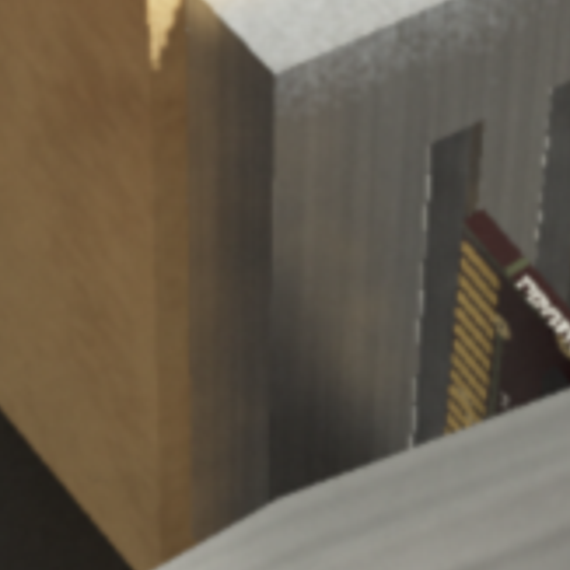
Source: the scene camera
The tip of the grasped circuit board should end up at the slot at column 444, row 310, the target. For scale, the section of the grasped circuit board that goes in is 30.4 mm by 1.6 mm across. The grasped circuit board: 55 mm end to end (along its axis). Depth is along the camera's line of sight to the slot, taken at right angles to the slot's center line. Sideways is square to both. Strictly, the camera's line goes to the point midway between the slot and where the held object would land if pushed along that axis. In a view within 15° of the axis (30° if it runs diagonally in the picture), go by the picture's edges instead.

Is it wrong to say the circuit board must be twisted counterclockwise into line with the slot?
Yes

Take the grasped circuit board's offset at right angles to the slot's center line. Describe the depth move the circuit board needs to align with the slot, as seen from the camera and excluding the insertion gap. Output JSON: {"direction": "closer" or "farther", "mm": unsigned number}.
{"direction": "farther", "mm": 4.2}

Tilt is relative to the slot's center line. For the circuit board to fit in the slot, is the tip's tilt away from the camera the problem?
No

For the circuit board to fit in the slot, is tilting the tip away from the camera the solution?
Yes

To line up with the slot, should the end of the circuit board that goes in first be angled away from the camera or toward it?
away
